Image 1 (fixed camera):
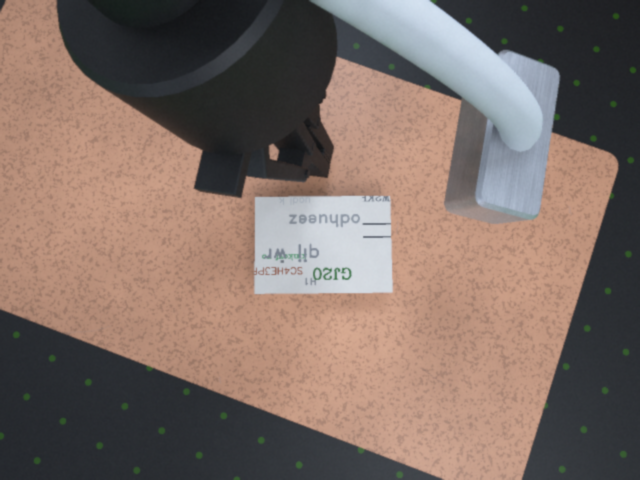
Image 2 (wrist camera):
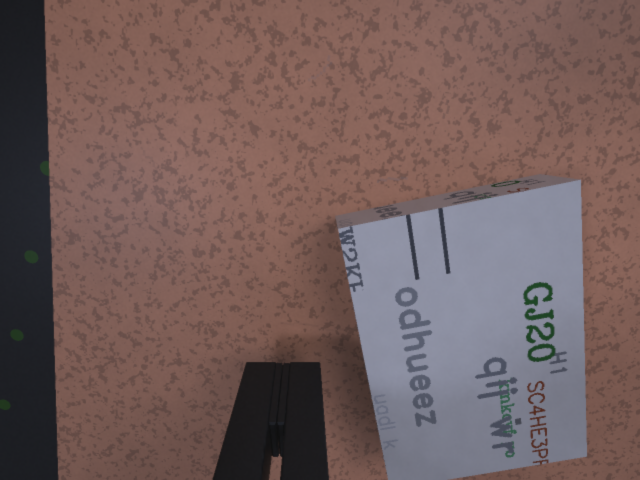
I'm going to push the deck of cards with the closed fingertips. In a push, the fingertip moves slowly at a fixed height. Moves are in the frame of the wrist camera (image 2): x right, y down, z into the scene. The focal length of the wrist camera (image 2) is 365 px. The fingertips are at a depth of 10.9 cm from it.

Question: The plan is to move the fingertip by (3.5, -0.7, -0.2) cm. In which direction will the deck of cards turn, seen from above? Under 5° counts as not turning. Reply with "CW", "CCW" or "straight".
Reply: straight

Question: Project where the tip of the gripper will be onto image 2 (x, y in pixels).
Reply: (403, 356)

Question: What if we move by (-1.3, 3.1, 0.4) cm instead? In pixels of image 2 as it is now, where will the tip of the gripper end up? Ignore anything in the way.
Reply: (244, 475)

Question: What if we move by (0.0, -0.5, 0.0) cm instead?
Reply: (284, 363)

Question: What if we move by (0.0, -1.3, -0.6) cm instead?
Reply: (281, 341)

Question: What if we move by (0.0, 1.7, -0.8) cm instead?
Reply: (281, 450)
